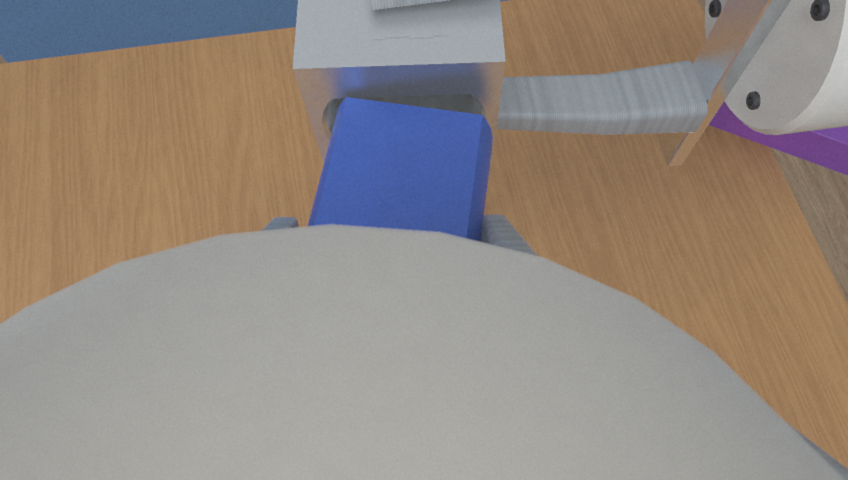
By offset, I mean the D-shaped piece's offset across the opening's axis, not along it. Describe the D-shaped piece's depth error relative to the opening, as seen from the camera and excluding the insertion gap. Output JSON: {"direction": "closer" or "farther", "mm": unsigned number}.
{"direction": "closer", "mm": 2}
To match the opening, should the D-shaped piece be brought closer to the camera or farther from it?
Farther
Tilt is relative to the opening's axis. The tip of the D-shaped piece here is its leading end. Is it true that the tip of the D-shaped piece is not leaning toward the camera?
Yes
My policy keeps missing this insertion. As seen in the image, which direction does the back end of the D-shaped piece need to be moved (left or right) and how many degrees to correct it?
Right, 10 degrees
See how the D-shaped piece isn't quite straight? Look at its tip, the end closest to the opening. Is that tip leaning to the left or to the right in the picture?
Right
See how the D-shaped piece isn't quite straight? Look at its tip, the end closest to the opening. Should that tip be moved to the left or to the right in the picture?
Left
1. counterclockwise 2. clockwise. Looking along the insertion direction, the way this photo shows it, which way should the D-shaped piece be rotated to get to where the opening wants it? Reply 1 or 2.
1
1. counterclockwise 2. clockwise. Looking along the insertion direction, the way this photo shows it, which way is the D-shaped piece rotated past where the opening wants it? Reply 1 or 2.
2
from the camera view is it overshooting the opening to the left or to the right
to the right
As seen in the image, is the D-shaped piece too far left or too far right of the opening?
Too far right
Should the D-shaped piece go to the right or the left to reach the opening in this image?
The left
